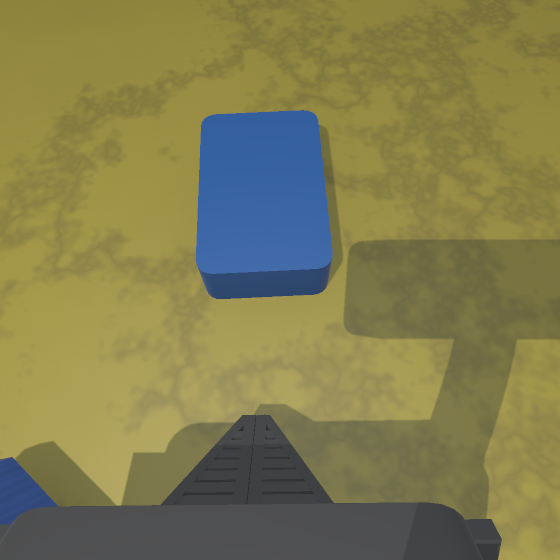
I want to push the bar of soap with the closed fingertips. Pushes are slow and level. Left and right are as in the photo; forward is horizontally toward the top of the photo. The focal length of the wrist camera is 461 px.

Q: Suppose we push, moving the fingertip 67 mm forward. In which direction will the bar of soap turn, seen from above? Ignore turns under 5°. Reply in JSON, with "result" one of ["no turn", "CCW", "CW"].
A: {"result": "no turn"}
